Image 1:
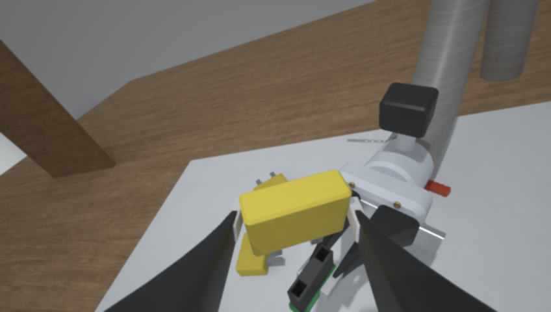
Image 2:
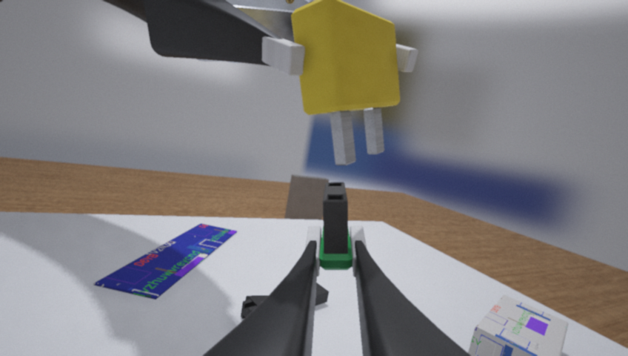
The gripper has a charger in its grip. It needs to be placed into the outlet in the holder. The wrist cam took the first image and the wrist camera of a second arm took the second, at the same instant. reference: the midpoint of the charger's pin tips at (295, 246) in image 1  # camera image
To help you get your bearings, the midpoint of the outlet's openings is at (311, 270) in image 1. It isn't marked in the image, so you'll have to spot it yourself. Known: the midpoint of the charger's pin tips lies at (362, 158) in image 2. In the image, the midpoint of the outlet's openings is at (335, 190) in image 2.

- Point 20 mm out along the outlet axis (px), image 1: (308, 252)
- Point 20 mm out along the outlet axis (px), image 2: (334, 136)
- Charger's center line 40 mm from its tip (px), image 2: (350, 39)
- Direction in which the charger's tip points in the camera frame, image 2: [0.13, 0.97, 0.19]
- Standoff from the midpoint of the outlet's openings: 12 mm
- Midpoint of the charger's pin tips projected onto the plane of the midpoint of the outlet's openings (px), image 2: (362, 190)
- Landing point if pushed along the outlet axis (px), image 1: (298, 257)

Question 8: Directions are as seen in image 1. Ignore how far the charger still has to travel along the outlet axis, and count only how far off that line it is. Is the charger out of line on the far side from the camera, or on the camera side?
On the far side from the camera, 8 mm.

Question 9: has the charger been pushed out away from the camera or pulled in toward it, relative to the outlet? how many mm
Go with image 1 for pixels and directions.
pushed out away from the camera, 8 mm

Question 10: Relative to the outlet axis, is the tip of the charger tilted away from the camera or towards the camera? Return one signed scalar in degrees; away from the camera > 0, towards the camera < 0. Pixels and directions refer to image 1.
+3

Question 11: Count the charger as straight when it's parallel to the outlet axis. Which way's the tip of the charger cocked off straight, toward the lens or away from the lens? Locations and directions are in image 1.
Away

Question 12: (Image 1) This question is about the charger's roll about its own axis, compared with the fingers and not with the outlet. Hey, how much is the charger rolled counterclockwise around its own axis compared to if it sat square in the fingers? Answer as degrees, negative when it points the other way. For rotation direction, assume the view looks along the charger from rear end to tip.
+18

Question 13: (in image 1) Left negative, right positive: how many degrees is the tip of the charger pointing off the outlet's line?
-5°

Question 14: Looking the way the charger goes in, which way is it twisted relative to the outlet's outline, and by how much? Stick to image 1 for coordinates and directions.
Clockwise, 34°

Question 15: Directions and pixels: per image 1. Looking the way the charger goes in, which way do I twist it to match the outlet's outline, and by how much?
Counterclockwise, 34°

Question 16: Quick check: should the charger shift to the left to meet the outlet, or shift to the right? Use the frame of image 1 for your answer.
It should shift to the right.

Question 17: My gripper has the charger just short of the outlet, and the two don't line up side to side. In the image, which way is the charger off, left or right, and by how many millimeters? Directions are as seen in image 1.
Left, 6 mm

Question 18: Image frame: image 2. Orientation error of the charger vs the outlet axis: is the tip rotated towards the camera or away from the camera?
Away

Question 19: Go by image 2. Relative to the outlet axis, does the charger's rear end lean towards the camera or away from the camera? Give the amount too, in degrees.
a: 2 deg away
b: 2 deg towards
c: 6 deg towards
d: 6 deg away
b
